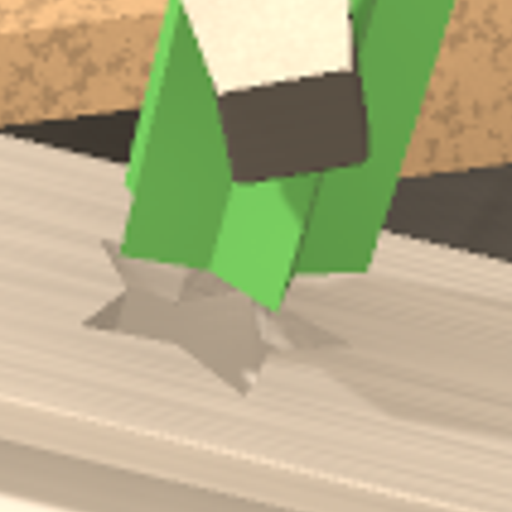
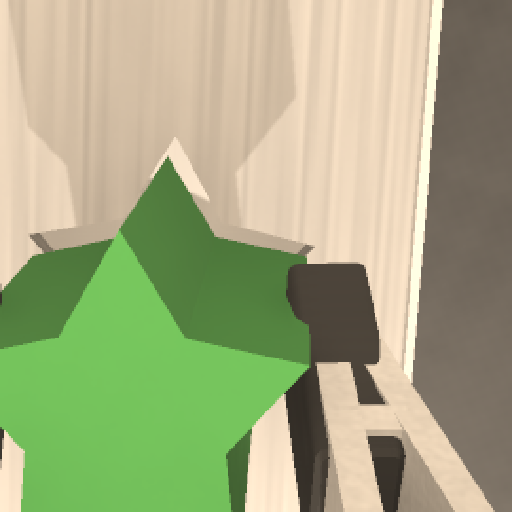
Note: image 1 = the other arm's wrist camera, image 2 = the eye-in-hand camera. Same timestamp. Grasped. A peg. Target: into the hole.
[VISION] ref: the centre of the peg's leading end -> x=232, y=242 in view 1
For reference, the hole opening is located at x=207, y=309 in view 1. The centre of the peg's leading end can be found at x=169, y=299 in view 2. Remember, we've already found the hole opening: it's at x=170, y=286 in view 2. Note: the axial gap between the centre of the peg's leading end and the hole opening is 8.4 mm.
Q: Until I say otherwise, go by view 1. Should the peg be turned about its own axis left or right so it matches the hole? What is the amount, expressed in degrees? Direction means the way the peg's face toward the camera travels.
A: left, 3 deg
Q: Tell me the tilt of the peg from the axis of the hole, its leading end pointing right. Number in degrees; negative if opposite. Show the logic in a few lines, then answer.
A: Leading end at x=232, y=242
10 mm back along its center line: x=257, y=153
If it were straight, that would be at x=258, y=156
The difference has a component of 2.0 px left
At about 9.9 px/mm, that's 2.0 / 9.9 = 0.2 mm
Its back end leans asin(0.2 / 10) = 1° that way, so its leading end points right
Final answer: +1
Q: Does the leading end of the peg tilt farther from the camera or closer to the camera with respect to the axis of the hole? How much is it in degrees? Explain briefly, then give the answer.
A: If it were straight, the peg would be seen about 62° from end-on
It's seen about 65° from end-on
Its back end leans 65 - 62 = 3° farther from the camera, so its leading end points closer to the camera
Final answer: closer, 3 deg
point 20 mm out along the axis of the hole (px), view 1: x=258, y=140
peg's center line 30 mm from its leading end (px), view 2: x=137, y=384
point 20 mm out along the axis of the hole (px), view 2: x=164, y=331
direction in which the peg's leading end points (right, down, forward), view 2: [0.08, -0.26, 0.96]
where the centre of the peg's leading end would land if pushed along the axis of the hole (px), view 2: x=171, y=282
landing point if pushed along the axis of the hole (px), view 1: x=211, y=311
